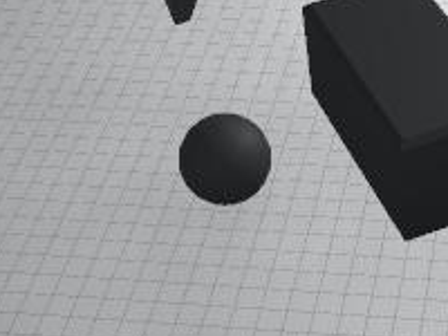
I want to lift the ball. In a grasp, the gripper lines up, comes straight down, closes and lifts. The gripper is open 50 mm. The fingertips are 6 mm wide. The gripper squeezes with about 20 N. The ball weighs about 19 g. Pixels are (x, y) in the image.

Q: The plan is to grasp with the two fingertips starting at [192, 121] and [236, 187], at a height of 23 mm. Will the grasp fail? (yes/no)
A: no
